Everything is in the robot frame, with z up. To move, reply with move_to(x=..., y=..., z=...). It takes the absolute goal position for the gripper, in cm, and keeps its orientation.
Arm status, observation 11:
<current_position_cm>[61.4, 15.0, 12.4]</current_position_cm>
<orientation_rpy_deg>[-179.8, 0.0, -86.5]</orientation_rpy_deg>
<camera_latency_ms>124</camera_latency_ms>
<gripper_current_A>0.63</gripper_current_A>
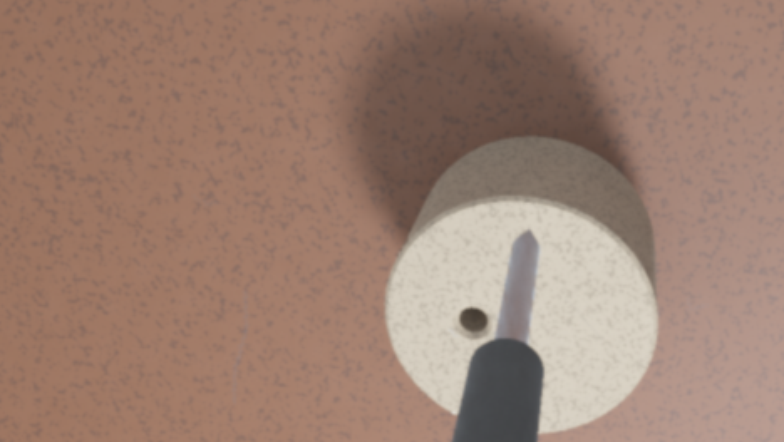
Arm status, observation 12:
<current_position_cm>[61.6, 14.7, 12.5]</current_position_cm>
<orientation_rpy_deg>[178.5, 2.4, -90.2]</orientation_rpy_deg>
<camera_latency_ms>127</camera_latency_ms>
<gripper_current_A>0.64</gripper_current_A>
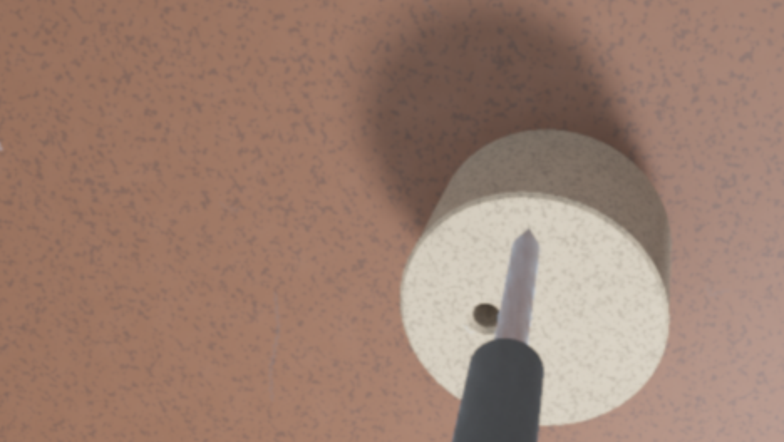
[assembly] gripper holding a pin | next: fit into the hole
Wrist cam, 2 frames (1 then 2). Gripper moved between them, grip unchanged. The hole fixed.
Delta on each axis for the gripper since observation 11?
[0.2, -0.3, 0.1]
